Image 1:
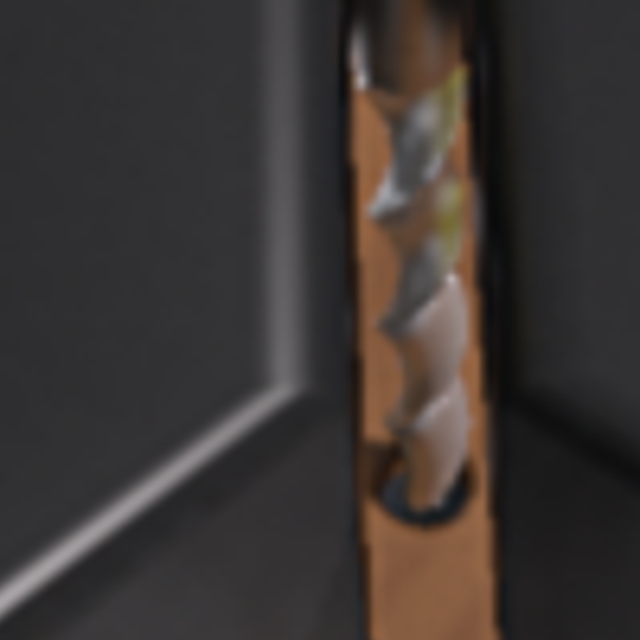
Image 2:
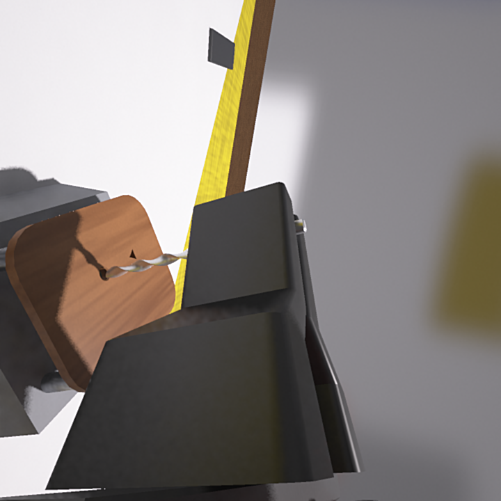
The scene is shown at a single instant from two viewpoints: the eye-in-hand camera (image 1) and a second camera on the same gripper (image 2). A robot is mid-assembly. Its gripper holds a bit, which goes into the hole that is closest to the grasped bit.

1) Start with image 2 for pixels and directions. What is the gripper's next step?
It's lined up and straight, so slide it straight in.
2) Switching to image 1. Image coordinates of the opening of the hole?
[424, 482]
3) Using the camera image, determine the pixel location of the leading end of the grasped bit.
[427, 471]
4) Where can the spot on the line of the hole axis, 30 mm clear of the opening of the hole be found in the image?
[406, 92]
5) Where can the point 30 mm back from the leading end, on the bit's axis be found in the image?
[408, 73]
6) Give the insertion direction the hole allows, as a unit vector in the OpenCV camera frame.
[0.03, 0.55, 0.84]
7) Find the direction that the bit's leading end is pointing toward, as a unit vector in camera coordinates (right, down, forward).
[0.03, 0.55, 0.84]
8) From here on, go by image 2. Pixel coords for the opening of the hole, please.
[104, 273]
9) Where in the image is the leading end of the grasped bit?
[108, 273]
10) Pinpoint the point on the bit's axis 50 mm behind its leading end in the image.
[278, 231]
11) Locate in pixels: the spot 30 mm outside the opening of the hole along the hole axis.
[199, 250]
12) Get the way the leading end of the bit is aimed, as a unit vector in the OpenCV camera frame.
[-0.94, 0.22, 0.27]
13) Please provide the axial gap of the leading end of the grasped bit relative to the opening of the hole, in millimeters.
1.2 mm
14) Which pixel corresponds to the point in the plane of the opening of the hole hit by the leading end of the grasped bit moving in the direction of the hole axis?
[104, 274]
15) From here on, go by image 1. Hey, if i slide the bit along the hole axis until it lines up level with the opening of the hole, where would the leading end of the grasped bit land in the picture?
[427, 484]
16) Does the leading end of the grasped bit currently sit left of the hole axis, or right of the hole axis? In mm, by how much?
Right, 0.1 mm
